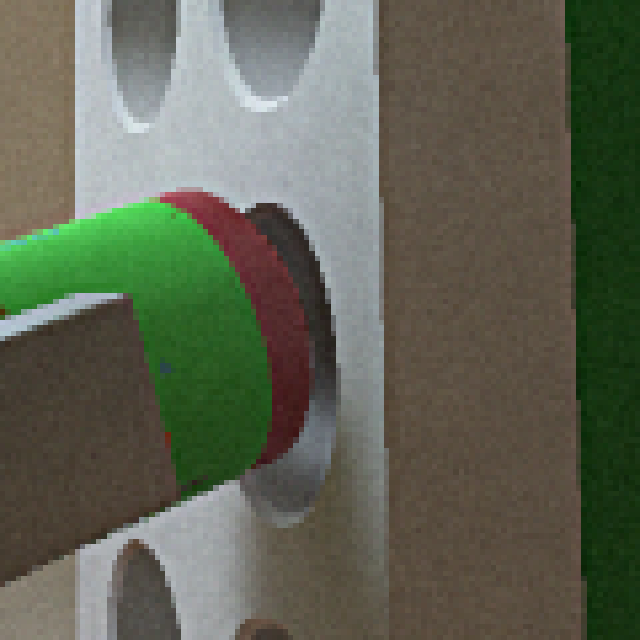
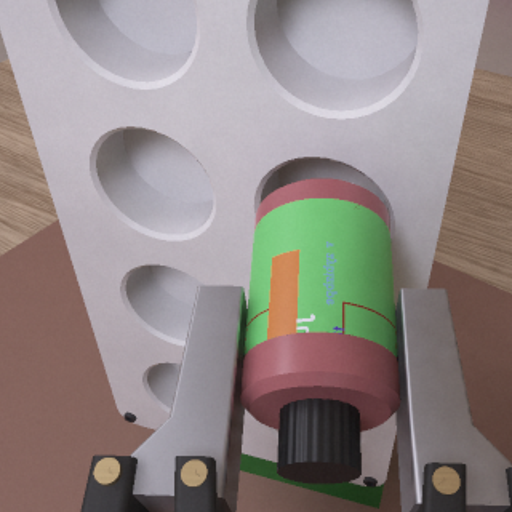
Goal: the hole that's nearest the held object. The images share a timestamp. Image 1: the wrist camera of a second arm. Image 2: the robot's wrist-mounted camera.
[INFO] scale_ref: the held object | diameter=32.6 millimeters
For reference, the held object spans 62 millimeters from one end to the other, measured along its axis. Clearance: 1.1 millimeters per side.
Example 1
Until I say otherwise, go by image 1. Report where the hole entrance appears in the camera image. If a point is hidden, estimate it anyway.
(269, 362)
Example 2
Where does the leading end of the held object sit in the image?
(231, 321)
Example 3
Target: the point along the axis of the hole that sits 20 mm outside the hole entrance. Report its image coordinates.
(104, 370)
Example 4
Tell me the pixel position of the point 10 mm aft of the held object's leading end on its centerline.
(160, 348)
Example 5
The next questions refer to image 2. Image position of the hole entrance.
(322, 219)
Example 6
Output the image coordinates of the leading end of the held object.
(322, 216)
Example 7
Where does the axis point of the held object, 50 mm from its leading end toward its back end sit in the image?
(319, 412)
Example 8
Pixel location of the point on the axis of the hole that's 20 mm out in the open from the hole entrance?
(301, 270)
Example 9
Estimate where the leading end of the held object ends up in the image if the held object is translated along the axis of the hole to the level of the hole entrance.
(327, 204)
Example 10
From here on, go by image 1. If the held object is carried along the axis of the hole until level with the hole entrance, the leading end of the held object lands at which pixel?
(271, 319)
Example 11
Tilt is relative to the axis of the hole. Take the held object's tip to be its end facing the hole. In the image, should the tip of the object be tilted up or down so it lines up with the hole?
down
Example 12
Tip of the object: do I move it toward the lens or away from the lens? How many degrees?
Toward the lens, 13°
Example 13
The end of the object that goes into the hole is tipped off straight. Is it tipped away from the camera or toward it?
away
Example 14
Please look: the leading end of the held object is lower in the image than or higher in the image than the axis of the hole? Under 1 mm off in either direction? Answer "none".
higher
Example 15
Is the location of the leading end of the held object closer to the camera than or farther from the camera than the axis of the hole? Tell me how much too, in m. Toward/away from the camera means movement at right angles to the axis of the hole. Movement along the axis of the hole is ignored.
closer, 0.0013 m
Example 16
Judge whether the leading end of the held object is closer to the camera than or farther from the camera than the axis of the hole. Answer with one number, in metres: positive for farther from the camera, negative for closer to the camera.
-0.0013
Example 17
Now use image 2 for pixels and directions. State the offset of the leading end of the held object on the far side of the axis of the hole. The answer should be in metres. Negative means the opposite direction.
-0.0050
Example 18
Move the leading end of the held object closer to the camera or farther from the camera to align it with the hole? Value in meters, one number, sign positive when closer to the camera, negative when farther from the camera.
-0.0050
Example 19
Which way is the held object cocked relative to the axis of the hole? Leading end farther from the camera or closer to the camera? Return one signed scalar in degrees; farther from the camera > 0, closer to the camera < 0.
-11
